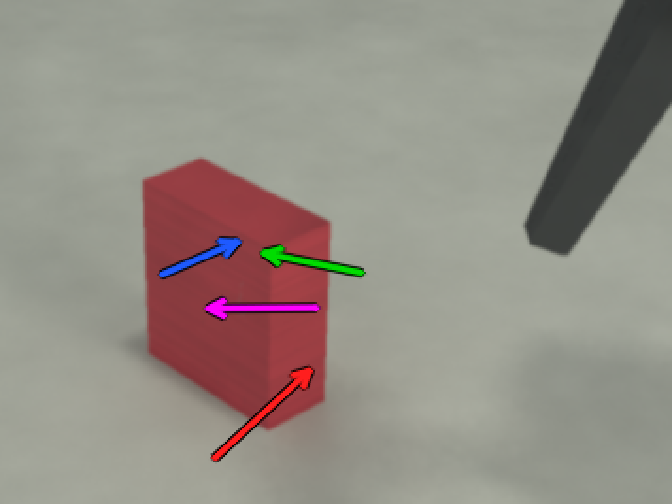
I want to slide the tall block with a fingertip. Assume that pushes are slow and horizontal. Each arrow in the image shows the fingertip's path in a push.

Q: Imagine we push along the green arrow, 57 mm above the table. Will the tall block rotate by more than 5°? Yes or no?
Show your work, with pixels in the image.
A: The push goes from [361, 272] to [264, 253].
In the image, it goes mostly left.
The center of mass is at [234, 291]. Projected to the push's height, it's at [234, 230].
The push's line passes below the center of mass.
Pushing left, below the center of mass, turns it clockwise.
Answer: Yes
